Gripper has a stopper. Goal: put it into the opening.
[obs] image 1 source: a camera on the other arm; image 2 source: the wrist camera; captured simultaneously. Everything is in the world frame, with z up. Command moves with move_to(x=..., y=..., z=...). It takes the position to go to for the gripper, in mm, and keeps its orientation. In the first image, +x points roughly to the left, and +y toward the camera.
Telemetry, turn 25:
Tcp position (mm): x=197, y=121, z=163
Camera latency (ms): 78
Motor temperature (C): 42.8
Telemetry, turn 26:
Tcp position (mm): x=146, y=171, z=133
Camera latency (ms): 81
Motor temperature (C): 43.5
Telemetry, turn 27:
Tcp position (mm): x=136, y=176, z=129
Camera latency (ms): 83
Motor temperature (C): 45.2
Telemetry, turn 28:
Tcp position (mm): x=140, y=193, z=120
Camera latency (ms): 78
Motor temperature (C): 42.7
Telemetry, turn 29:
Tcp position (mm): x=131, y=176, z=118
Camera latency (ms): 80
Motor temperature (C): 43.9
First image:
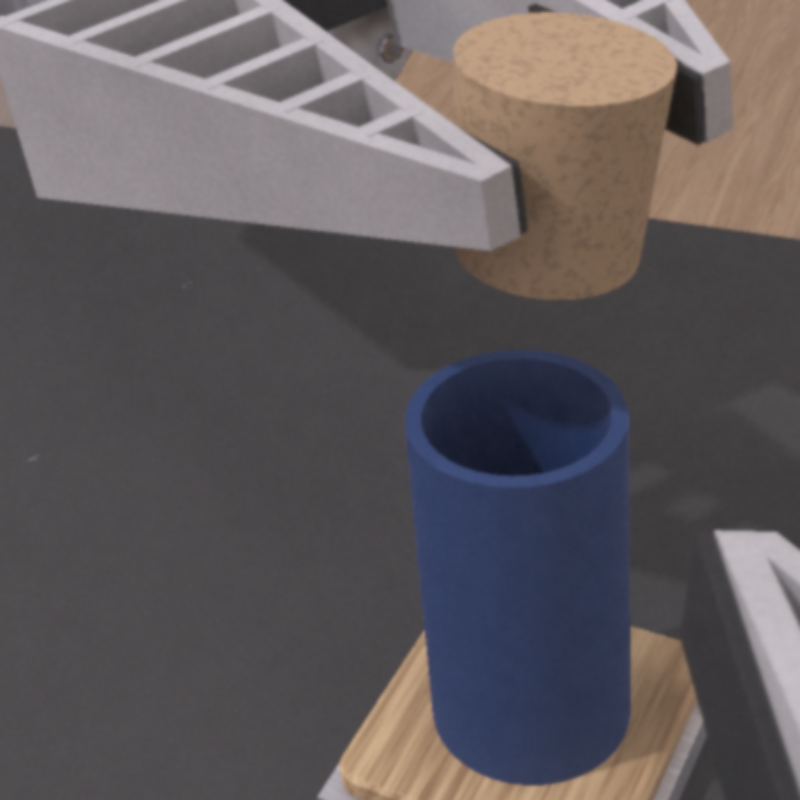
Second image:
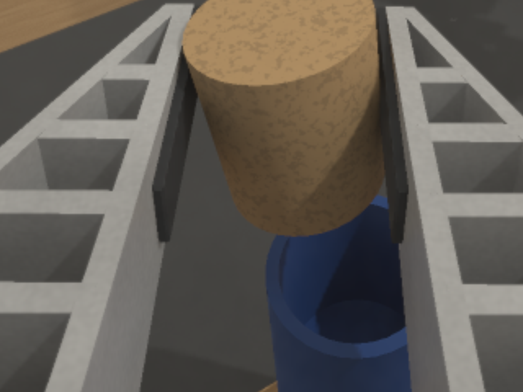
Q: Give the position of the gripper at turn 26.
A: x=146, y=171, z=133
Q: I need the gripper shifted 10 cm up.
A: move_to(x=131, y=176, z=218)
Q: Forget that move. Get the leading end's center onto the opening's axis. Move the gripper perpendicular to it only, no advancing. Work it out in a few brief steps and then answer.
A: Now at x=131, y=176, z=118
Move by x=6, y=4, z=0
x: 131 + 6 = 137
y: 176 + 4 = 180
z: 118 + 0 = 118
So: move_to(x=137, y=180, z=118)
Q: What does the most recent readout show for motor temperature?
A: 43.9 C
